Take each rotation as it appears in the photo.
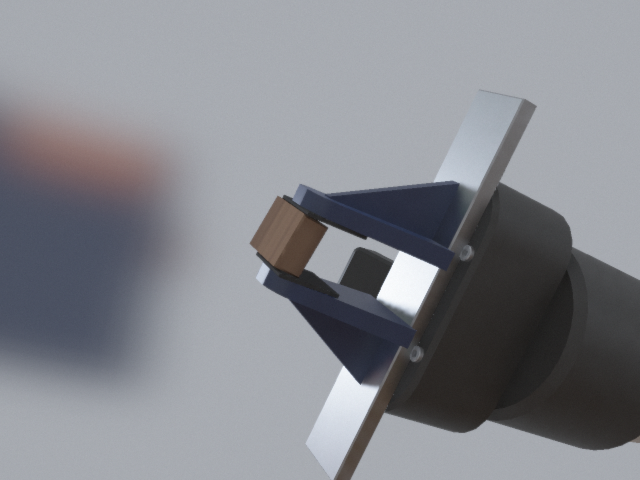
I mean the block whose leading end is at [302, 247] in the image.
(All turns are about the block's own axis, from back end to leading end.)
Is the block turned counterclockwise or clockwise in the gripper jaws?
clockwise
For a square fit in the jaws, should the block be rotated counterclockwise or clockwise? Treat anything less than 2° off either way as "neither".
counterclockwise
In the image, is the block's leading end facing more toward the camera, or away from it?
toward
